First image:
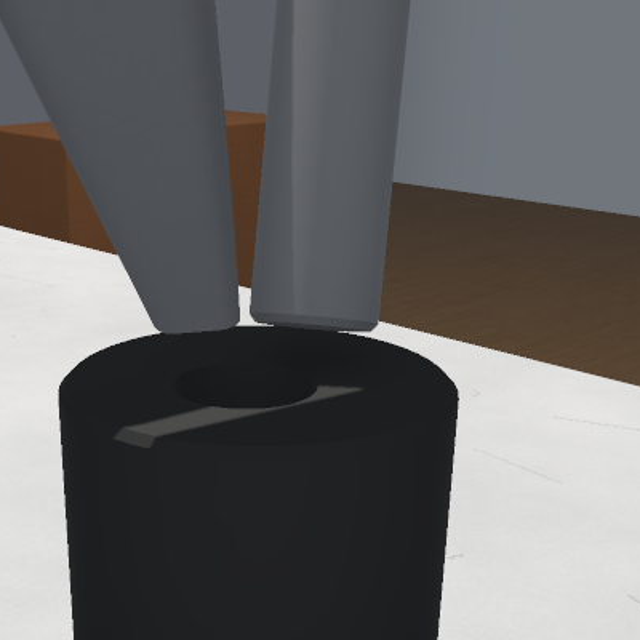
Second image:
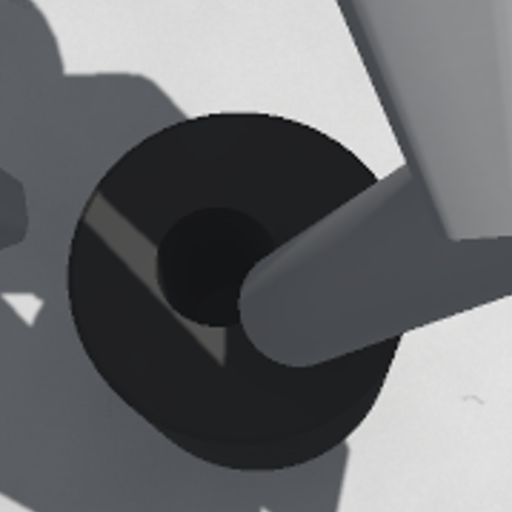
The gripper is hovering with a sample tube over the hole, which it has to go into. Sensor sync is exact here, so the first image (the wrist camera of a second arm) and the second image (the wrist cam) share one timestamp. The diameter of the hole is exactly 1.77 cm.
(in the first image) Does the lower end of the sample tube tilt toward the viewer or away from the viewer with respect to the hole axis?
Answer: toward
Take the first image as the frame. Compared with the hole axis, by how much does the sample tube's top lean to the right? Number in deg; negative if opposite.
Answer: +4
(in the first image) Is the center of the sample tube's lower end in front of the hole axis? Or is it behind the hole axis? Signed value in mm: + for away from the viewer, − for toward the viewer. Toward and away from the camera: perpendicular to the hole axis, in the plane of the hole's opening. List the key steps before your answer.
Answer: The first image: lower end at (312, 326), hole at (245, 384)
The second image: lower end at (295, 309), hole at (218, 266)
Let g be the gap along the axis, d the offset away from the first image's camera, and s the offset to the right in the first image
s ≈ 8.3 mm
In the first image it looks 7.4 mm out along the axis: 0.95 g + 0.32 d - 0.01 s = 7.4
In the second image it looks 8.4 mm across the axis (right is positive): 0.98 d - 0.19 s = 8.4
Solving: g = 4.4 mm, d = 10.2 mm
Final answer: +10.2
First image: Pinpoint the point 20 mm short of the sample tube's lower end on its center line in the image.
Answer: (327, 168)
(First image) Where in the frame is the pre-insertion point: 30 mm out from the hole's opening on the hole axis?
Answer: (246, 127)
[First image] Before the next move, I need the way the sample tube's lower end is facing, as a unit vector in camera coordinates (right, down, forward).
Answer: [-0.09, 0.99, 0.10]
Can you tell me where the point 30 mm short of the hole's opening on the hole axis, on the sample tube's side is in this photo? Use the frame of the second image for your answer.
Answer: (199, 210)
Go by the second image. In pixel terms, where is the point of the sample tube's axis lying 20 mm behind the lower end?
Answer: (342, 285)
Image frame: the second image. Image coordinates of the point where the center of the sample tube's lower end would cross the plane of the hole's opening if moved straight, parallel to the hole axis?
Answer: (295, 315)
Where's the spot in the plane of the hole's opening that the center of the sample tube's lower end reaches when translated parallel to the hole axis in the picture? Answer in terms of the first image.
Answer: (311, 360)
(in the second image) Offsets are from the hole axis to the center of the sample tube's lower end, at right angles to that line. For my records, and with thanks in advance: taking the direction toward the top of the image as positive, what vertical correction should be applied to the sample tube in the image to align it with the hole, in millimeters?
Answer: +6.9 mm
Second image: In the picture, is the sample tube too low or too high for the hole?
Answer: It's too low in the picture.
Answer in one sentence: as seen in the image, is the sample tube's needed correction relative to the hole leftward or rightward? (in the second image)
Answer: Its needed correction is leftward.
